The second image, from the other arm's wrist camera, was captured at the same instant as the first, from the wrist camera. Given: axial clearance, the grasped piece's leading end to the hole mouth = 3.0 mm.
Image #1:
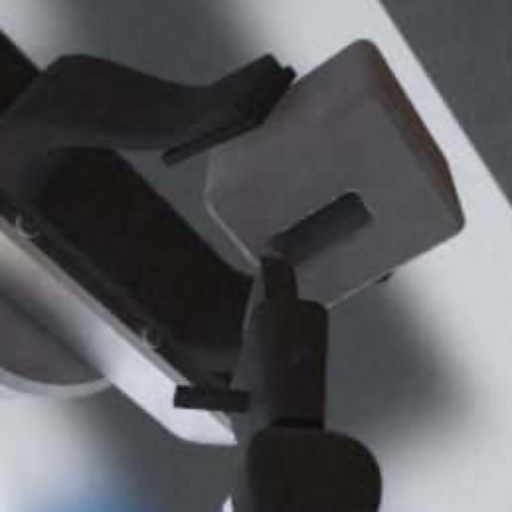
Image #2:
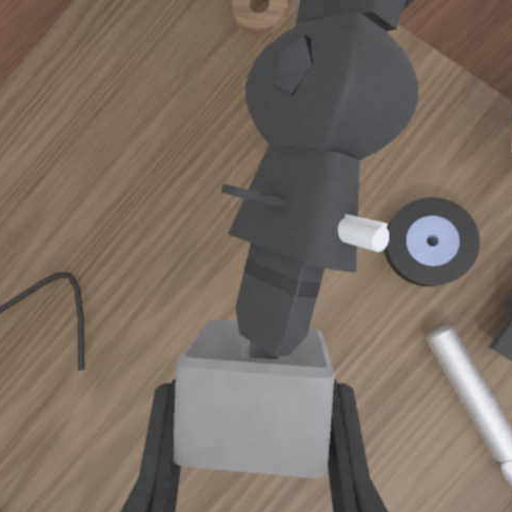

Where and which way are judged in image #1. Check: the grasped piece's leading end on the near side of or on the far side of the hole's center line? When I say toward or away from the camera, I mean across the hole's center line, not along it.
Far side
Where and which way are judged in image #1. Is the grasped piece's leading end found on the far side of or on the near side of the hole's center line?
Far side
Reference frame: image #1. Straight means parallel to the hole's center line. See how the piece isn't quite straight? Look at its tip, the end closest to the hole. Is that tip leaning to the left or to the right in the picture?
Left
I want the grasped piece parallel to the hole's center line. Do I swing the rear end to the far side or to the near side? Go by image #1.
Near side
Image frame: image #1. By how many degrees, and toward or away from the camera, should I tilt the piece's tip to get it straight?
9 degrees, away from the camera.
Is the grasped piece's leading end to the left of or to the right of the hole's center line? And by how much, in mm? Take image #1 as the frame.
Left, 7.9 mm
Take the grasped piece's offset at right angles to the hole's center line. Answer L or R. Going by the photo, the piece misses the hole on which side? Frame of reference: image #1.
L
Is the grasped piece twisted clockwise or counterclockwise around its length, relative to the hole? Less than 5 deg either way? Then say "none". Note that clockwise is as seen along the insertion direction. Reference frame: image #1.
Counterclockwise
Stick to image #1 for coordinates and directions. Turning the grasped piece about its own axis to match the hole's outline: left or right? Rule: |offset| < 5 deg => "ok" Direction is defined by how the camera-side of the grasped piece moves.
Right
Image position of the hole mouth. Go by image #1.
(321, 233)
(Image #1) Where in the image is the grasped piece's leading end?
(265, 280)
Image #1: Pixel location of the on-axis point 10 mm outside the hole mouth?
(323, 273)
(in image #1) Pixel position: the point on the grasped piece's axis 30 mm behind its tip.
(284, 453)
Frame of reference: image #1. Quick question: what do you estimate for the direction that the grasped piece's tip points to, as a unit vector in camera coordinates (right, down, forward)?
[-0.11, -0.78, 0.62]
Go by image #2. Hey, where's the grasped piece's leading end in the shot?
(263, 344)
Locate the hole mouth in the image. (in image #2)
(263, 344)
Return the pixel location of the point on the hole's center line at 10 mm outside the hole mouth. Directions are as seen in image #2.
(266, 290)
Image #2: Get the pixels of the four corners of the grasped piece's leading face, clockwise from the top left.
(238, 333), (254, 333), (289, 356), (273, 356)
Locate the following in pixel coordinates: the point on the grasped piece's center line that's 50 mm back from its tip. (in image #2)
(344, 20)
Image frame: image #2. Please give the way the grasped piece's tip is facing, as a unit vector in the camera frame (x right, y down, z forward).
[-0.23, 0.96, 0.14]
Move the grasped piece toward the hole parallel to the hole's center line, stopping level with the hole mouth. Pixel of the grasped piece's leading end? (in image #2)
(262, 362)
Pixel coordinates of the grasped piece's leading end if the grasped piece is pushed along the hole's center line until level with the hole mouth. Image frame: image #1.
(266, 269)
